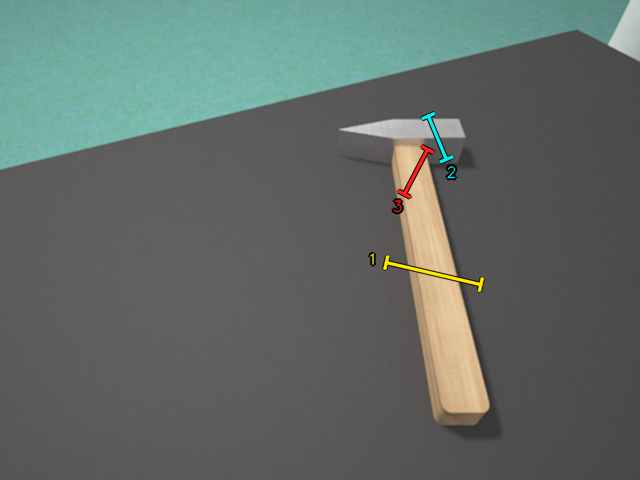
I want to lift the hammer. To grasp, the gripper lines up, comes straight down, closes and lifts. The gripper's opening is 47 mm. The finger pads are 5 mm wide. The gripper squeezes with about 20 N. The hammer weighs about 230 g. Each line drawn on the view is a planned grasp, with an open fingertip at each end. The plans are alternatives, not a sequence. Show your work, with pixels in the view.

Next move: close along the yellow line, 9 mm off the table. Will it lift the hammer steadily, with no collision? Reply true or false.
Open fingertips: (386, 262) and (480, 284)
Way in: clear.
The fingers overlap it by 6 mm from their tips.
Width at the pads: 20 mm
Once gripped, the pads press on it about 15° from head-on.
Weight: about 230 g
Center of mass: (411, 152), 95 mm horizontally from the middle of where it's gripped
That's more twist than the pads can resist.
Answer: false

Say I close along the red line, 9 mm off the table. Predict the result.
Open fingertips: (404, 194) and (427, 149)
Way in: a finger hits the hammer at (427, 134).
Answer: A finger hits the hammer on the way in.
